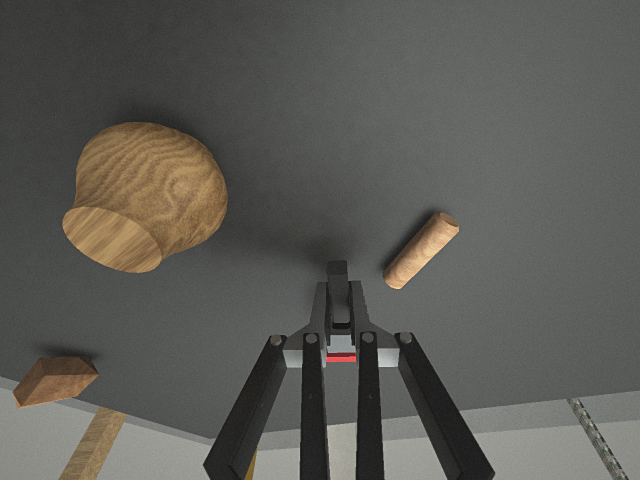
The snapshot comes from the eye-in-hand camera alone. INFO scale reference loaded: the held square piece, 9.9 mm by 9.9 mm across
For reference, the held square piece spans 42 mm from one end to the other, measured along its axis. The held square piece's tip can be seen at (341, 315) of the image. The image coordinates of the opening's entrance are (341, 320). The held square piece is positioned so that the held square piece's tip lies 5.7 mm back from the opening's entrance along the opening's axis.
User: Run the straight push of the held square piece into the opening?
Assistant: Yes. It's lined up and straight, so guide it straight in.
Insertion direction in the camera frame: [0.10, 0.73, 0.68]
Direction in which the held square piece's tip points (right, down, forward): [0.10, 0.73, 0.68]
